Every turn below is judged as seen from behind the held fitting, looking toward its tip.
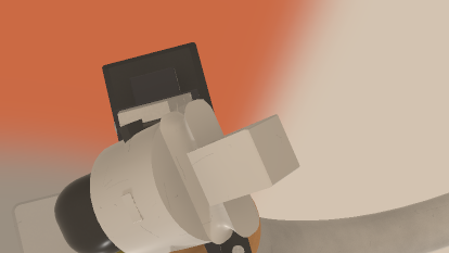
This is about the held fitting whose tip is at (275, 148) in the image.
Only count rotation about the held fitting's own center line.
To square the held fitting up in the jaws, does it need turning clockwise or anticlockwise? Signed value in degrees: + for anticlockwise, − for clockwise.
17
